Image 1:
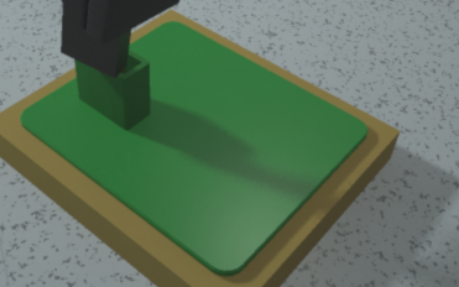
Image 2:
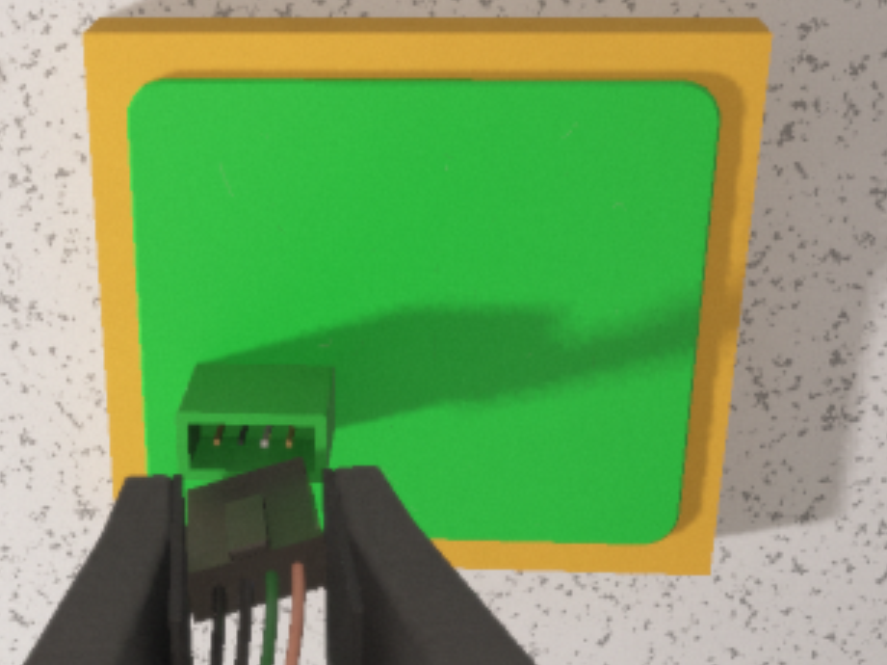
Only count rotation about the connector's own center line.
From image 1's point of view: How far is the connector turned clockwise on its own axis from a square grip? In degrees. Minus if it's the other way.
-15
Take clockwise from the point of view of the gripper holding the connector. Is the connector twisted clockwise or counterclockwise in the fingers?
Counterclockwise
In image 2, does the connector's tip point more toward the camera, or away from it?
Away
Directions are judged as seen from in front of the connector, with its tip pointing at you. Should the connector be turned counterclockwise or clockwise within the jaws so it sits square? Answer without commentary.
Counterclockwise
